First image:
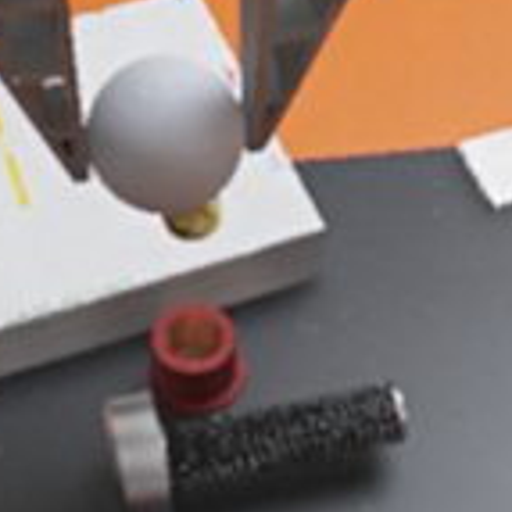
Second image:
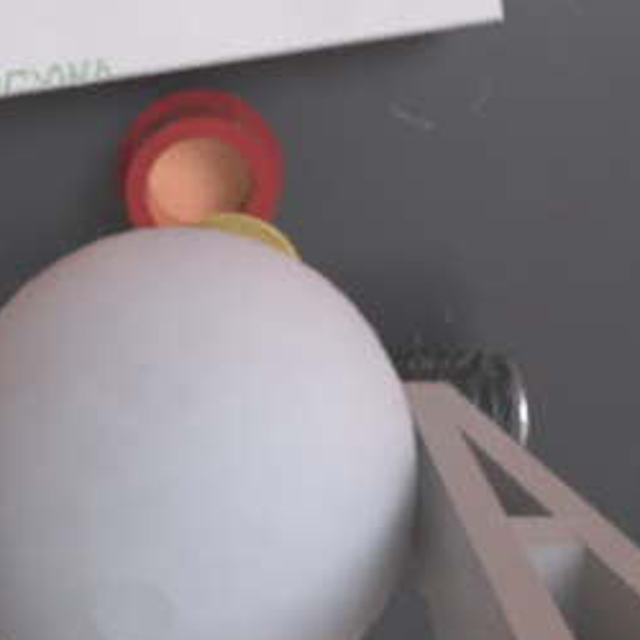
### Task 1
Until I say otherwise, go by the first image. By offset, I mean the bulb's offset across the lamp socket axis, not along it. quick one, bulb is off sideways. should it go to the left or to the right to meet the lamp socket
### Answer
to the left
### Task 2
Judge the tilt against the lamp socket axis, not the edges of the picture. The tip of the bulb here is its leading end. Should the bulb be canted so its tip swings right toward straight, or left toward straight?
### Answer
Left
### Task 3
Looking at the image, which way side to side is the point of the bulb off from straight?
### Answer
Right
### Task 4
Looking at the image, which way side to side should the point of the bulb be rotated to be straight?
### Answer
Left
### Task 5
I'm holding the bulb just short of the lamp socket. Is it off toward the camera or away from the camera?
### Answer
It's off away from the camera.
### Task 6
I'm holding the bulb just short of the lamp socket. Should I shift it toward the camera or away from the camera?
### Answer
I should shift it toward the camera.
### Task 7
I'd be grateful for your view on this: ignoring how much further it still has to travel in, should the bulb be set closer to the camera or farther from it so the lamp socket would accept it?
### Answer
closer
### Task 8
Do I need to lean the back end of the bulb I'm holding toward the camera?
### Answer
No.
